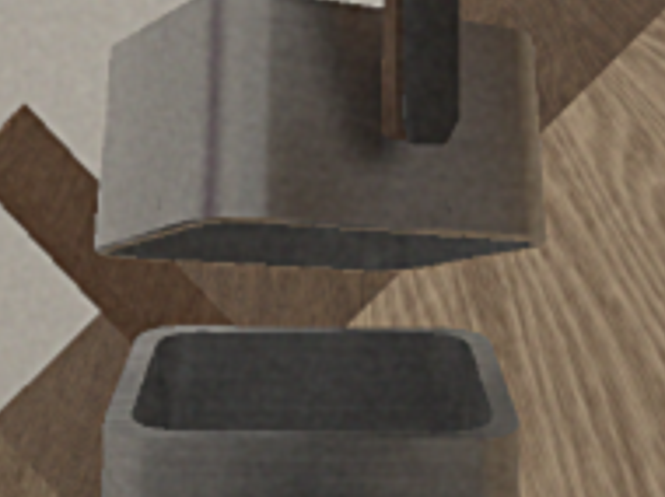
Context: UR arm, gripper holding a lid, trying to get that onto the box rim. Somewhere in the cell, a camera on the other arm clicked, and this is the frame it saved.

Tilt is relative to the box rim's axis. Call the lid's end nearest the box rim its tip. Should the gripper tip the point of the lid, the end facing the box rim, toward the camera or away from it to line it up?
Away from it

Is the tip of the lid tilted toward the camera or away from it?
toward

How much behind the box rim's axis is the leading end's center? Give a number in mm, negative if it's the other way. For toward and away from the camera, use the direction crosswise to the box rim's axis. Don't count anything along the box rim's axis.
+8

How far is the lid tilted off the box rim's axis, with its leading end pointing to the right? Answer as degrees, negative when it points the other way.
+1

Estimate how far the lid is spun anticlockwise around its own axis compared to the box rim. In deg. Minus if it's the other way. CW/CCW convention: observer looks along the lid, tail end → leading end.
+29

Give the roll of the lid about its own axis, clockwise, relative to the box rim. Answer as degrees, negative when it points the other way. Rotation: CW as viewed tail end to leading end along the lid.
-29

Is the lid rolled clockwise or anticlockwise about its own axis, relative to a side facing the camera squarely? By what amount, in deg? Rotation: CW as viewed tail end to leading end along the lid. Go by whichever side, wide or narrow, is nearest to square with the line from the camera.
anticlockwise, 29°

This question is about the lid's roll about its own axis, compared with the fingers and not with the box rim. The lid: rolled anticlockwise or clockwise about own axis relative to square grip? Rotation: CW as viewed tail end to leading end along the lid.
clockwise
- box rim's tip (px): (313, 376)
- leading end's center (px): (318, 249)
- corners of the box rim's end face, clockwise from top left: (141, 325), (485, 328), (526, 440), (96, 437)
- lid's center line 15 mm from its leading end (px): (319, 78)
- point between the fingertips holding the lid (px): (316, 107)
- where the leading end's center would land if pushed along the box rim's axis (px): (317, 345)
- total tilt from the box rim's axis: 21°
